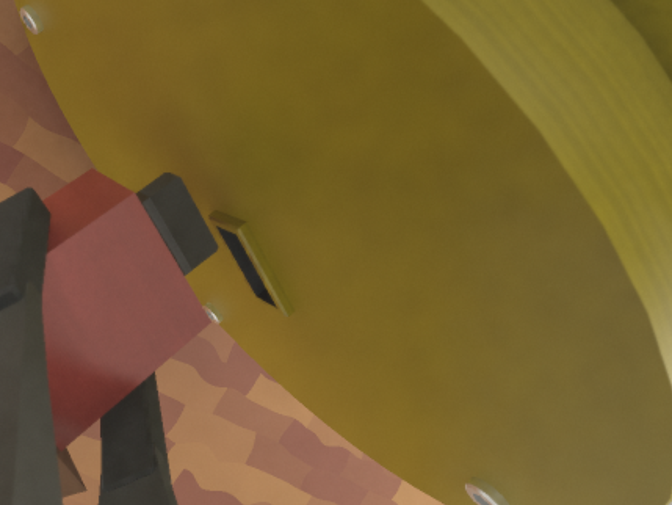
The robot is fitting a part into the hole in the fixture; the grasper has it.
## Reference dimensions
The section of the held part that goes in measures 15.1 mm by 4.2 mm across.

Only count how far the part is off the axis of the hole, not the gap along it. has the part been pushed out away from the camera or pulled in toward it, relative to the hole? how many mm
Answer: pulled in toward the camera, 9.1 mm
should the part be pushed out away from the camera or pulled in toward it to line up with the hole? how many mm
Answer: pushed out away from the camera, 9.1 mm
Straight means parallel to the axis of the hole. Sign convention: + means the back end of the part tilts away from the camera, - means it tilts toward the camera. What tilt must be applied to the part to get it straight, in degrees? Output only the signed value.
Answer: -2
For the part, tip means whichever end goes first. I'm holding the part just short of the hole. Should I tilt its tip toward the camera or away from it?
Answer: Away from the camera.
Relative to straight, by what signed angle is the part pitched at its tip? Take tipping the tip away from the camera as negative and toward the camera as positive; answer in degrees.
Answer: +2°
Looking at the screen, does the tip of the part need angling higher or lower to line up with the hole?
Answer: Higher
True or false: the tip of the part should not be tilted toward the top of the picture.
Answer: False
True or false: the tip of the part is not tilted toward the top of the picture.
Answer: True
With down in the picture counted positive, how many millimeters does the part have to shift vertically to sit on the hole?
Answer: 12.9 mm
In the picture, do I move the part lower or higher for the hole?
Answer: Move it lower in the picture.
